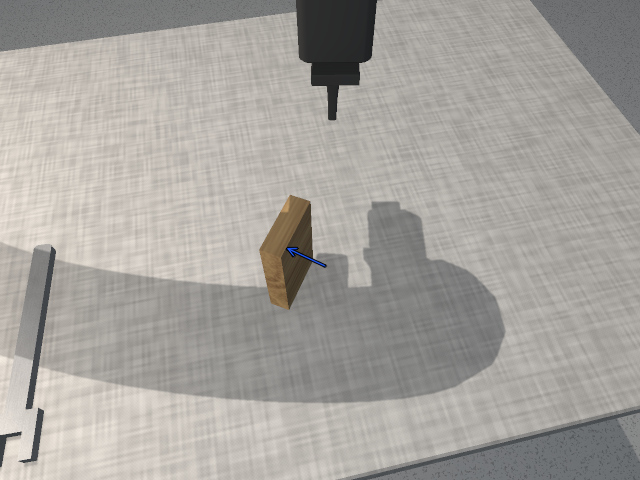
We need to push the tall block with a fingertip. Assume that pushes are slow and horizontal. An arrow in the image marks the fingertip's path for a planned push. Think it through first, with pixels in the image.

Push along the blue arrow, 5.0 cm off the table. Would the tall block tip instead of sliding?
Center of mass: (289, 255)
Path: (324, 265) to (288, 248)
The push is 5.0 cm up, and the edge of the base is 0.9 cm past the center of mass.
Tipping takes table friction over about 0.2, and most tables have more.
Answer: Yes
